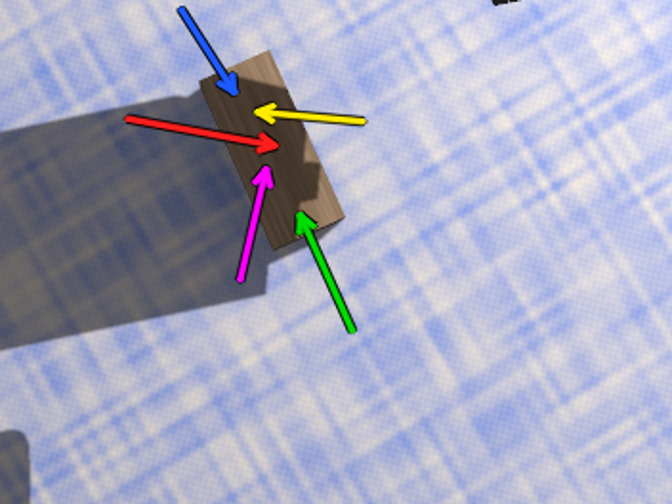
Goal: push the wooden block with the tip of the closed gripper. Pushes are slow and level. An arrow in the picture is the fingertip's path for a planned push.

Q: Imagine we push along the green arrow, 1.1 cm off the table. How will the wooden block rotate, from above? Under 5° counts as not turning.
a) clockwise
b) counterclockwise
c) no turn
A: c
